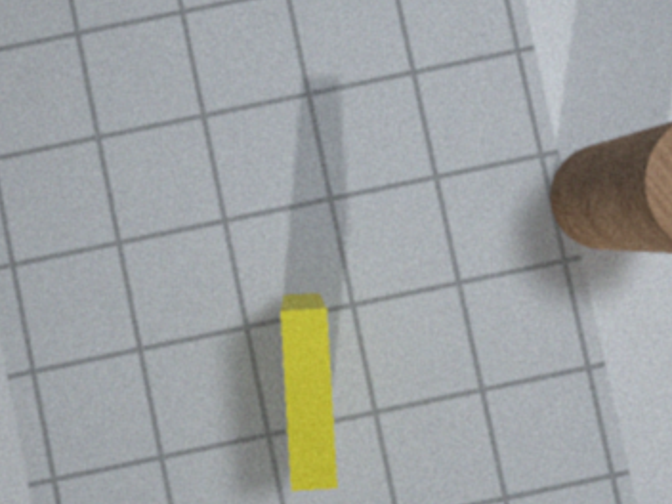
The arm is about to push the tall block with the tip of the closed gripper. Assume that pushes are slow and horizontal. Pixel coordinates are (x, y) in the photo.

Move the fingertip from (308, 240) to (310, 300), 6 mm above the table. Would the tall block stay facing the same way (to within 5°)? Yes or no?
Yes
